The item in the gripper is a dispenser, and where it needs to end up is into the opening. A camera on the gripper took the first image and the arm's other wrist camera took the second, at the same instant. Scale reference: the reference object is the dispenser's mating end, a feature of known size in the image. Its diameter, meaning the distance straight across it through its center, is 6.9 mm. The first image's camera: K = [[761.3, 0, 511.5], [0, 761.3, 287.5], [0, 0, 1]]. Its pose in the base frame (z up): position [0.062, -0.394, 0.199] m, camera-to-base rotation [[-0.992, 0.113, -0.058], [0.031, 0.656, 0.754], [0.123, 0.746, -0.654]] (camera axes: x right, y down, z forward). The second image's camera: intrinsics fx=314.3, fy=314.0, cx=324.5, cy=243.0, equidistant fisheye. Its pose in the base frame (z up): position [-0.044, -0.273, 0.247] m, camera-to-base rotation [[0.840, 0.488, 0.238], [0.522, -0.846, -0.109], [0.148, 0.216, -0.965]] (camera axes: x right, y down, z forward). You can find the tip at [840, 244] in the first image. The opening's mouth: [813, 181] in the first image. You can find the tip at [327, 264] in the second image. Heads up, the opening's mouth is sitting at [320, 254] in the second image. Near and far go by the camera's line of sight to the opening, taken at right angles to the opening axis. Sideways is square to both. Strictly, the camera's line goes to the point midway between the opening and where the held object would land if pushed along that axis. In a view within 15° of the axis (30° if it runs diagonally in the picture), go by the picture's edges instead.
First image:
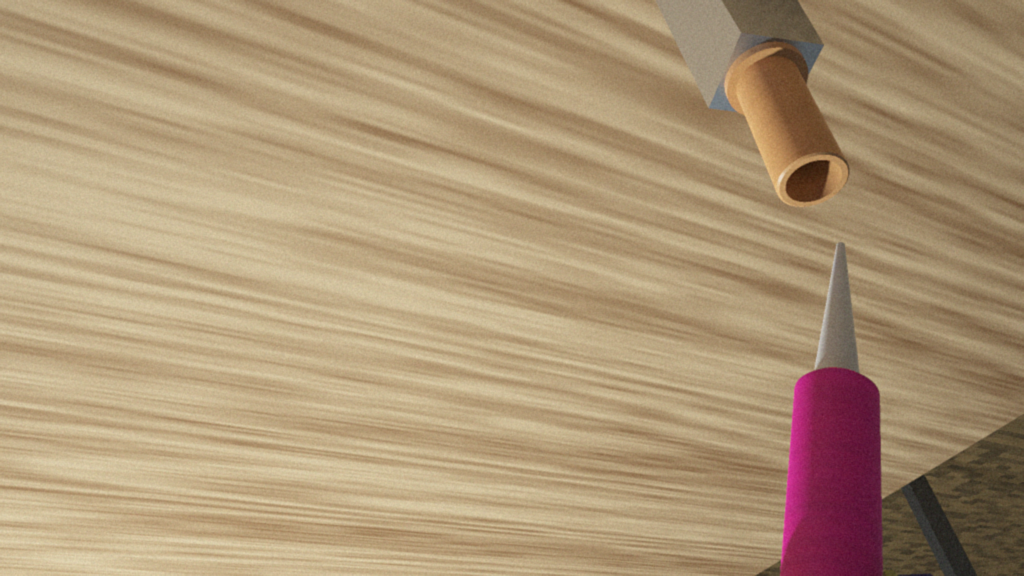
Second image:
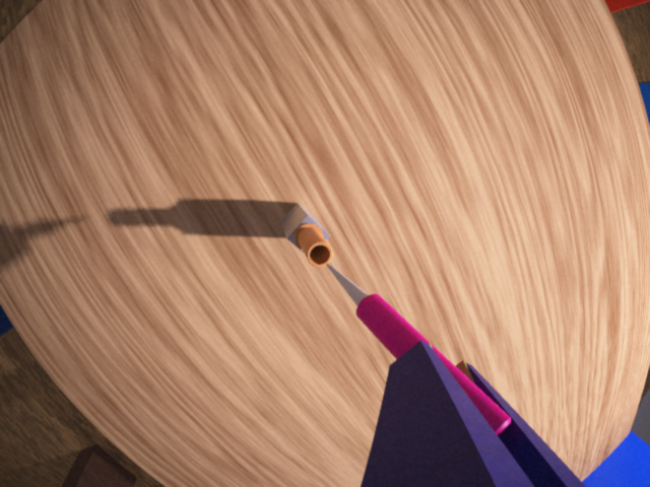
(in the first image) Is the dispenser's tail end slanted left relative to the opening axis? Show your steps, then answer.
Tip at [840, 244]
50 mm back along its center line: [833, 492]
If it were straight, that would be at [964, 510]
The difference has a component of 110.5 px left
At about 8.02 px/mm, that's 110.5 / 8.02 = 13.8 mm
Its tail end leans asin(13.8 / 50) = 16° that way, so its tip points right
=> yes
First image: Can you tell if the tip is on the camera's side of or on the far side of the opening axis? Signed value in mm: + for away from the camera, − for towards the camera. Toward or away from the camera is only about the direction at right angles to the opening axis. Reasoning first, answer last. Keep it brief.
The first image: tip at [840, 244], opening at [813, 181]
The second image: tip at [327, 264], opening at [320, 254]
Let g be the gap along the axis, d the offset away from the first image's camera, and s the offset to the right in the first image
s ≈ -0.3 mm
In the first image it looks 12.2 mm out along the axis: 0.71 g + 0.7 d = 12.2
In the second image it looks 5.7 mm out along the axis: 0.36 g - 0.79 d - 0.49 s = 5.7
Solving: g = 16.6 mm, d = 0.6 mm
=> 0.6
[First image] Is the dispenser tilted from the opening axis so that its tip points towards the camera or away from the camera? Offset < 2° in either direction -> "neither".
away
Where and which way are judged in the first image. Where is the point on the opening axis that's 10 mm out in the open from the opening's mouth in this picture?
[830, 217]
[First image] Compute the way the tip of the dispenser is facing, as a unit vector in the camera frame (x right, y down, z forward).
[0.30, -0.70, 0.65]
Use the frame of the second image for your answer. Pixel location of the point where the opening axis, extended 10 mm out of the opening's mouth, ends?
[324, 261]
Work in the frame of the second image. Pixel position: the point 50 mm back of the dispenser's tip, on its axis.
[395, 333]
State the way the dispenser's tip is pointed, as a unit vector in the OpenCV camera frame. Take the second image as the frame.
[-0.46, -0.43, 0.77]
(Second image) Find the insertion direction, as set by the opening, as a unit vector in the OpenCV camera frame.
[-0.21, -0.27, 0.94]
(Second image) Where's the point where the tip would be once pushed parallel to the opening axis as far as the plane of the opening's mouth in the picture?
[320, 253]
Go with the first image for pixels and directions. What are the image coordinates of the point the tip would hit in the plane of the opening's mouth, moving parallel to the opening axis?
[812, 184]
